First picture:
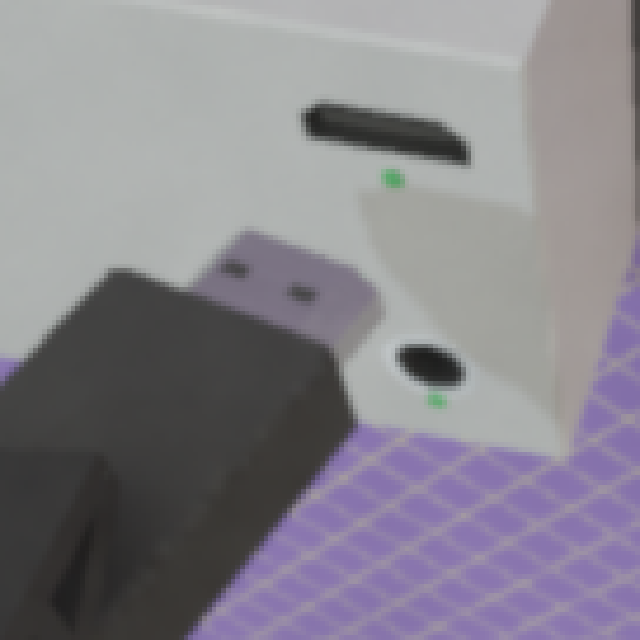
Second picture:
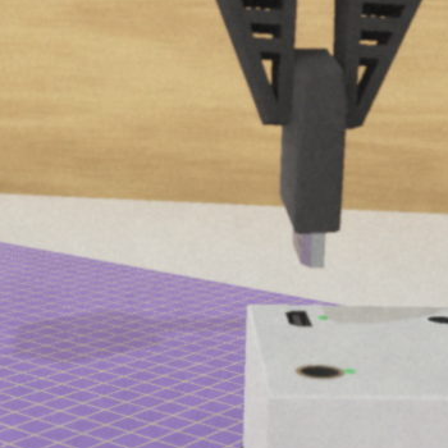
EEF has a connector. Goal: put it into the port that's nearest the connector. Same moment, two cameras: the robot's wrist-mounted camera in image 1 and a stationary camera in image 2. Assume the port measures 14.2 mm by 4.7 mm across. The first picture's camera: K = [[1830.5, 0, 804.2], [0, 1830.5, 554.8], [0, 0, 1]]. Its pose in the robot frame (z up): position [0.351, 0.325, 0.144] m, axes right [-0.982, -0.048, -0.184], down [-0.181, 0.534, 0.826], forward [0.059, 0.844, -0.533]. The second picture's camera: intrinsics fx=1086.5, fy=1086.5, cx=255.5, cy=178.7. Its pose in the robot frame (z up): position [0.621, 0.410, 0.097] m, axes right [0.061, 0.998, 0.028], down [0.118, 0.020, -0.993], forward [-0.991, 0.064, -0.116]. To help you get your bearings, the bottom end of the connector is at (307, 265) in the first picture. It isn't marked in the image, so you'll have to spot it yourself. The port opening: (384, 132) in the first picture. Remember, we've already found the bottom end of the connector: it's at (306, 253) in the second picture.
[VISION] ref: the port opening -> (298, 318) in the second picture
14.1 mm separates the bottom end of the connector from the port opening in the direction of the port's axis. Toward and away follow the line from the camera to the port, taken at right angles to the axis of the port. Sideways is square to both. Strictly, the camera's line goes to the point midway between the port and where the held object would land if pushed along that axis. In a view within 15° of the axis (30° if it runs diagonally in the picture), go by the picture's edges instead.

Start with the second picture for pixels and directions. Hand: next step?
Swing the connector's back end 15.5 deg away from the camera, pivoting on its leading end. Twist it 4.5 deg clockwise, as seen from its back end. Move the connector 1.3 mm left and 1.8 mm away from the camera. Then slide it straight in.
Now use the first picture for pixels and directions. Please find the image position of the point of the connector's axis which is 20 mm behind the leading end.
(148, 446)
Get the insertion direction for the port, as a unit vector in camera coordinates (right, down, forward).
[0.18, -0.83, 0.53]
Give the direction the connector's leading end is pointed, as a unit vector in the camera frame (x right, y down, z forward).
[0.44, -0.74, 0.51]
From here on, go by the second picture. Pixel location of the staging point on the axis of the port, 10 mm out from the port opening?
(299, 271)
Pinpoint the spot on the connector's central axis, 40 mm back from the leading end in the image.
(315, 65)
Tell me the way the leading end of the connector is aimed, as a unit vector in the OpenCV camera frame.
[-0.02, 0.93, 0.38]
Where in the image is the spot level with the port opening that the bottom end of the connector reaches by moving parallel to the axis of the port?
(304, 320)
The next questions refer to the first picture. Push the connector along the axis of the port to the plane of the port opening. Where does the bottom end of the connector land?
(364, 138)
